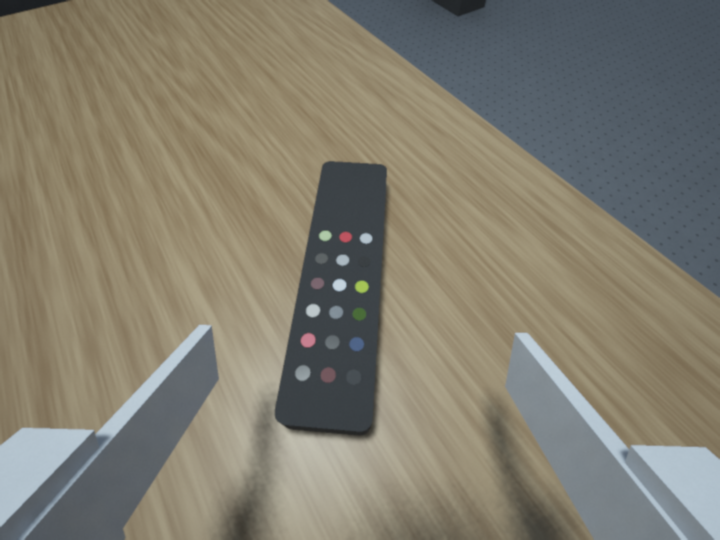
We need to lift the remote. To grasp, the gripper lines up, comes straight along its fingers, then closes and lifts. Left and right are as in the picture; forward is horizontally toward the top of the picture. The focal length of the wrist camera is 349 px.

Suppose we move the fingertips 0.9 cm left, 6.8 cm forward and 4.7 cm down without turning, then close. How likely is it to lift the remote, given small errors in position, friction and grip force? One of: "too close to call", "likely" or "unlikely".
likely

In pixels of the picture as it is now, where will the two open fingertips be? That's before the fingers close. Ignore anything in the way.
(255, 260) and (436, 264)
